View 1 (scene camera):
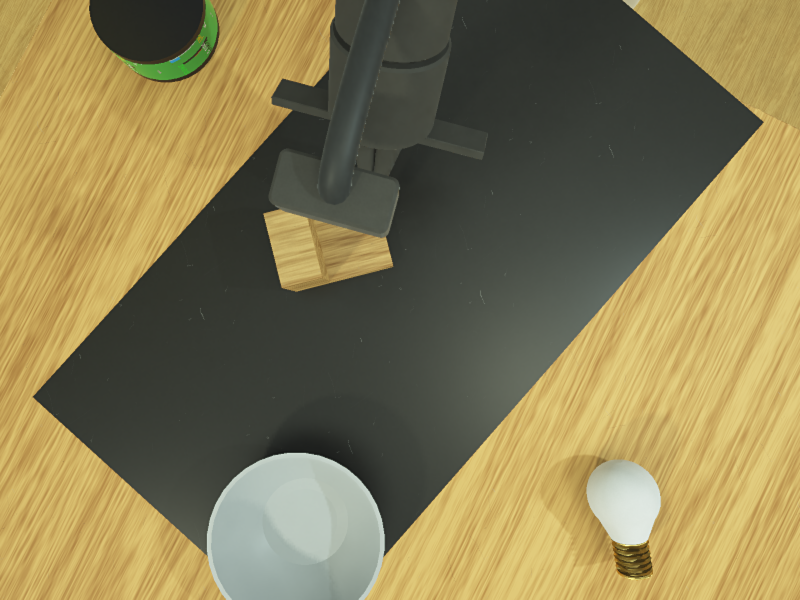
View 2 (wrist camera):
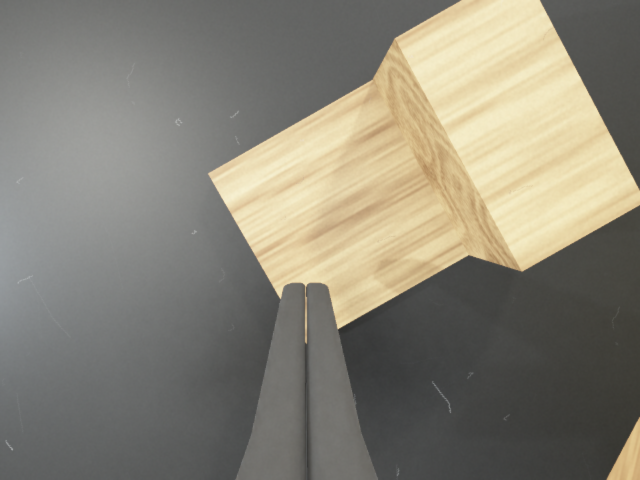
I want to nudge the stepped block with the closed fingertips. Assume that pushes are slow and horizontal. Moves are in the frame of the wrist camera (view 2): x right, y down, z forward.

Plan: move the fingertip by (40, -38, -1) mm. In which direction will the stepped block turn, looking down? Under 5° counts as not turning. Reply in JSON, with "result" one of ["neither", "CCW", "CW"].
{"result": "neither"}

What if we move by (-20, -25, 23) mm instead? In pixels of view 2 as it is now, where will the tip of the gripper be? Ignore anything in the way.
(233, 190)

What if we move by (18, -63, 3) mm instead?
(382, 27)

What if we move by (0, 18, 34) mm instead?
(308, 343)
